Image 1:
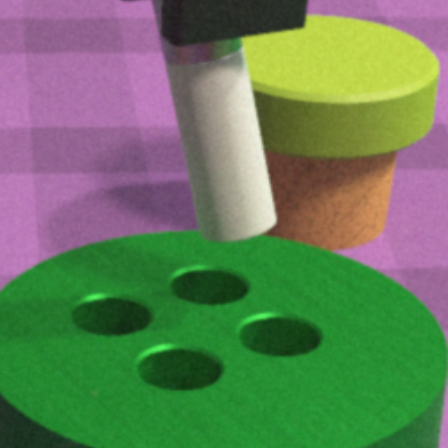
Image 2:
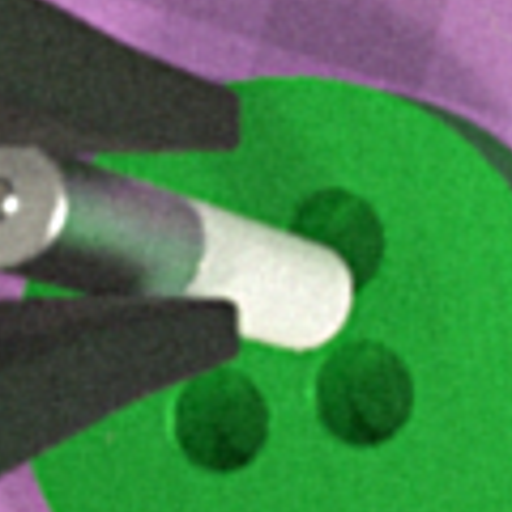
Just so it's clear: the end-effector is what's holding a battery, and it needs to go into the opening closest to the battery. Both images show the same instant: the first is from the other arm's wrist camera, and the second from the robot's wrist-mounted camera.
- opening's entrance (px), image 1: (208,284)
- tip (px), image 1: (238,229)
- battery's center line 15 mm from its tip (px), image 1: (217,124)
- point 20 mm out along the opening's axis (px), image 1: (215,154)
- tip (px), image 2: (305,296)
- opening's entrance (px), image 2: (331,242)
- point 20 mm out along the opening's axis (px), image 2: (253,245)
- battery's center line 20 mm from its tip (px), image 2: (188,260)
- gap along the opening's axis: 0.011 m
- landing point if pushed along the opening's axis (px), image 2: (345,292)
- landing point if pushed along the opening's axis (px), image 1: (234,300)
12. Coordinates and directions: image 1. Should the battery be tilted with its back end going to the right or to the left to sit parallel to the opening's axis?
right
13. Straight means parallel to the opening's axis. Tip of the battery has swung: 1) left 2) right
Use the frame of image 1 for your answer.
2
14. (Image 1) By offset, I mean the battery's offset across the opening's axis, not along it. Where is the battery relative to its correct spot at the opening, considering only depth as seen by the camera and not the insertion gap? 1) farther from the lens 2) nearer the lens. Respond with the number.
2
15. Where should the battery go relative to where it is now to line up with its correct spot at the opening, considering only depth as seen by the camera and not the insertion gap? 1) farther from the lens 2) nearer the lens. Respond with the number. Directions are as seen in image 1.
1
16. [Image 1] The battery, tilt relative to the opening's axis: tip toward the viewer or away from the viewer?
toward
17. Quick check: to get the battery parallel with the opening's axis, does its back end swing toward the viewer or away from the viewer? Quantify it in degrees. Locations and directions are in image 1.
6.6 deg toward
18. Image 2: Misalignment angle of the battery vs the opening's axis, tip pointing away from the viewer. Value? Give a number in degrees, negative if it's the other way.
-8.6
